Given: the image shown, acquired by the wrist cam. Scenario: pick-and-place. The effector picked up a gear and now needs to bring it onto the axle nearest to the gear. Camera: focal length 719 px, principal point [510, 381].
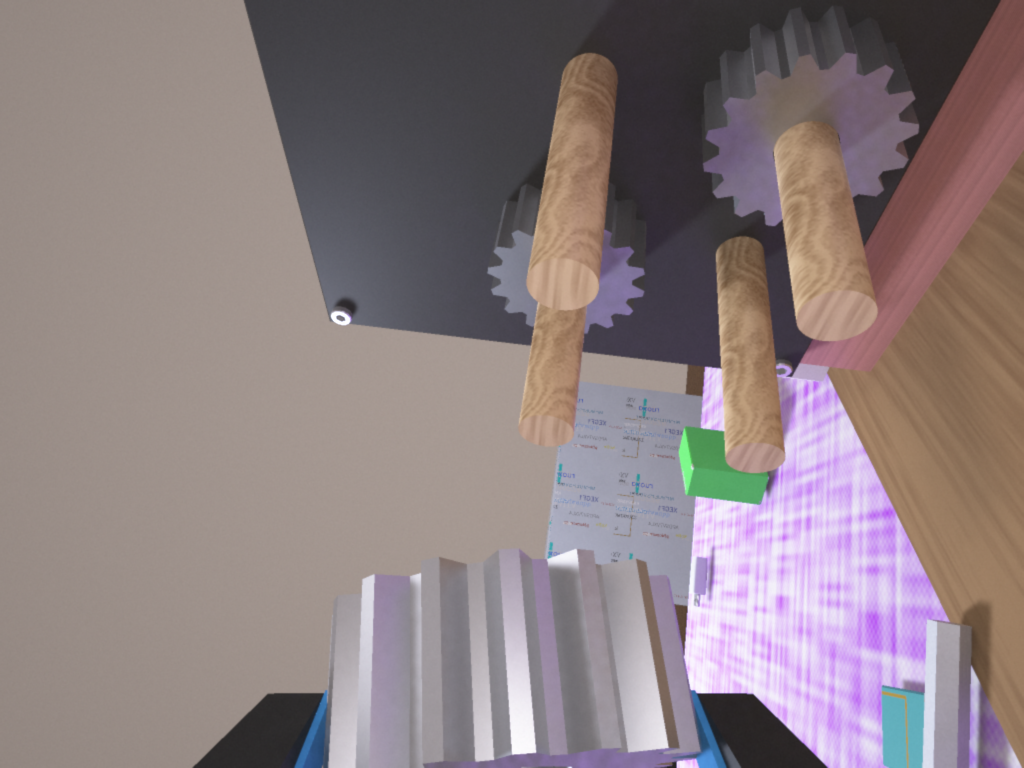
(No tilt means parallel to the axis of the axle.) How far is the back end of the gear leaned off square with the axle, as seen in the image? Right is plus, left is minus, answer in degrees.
12°

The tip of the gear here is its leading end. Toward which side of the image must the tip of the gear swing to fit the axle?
Right

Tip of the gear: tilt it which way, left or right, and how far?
12° to the right

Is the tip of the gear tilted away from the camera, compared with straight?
No

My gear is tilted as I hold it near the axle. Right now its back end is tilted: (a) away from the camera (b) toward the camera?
a

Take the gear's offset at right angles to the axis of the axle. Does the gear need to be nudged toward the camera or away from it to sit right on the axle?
Away from it

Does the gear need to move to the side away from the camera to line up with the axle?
Yes

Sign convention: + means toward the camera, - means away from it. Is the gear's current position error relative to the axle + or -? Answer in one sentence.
The error is +.

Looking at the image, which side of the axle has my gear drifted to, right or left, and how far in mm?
Left, 2.1 mm

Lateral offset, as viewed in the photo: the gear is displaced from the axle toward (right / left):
Left

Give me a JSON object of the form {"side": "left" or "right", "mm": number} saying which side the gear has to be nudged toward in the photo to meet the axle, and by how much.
{"side": "right", "mm": 2.1}
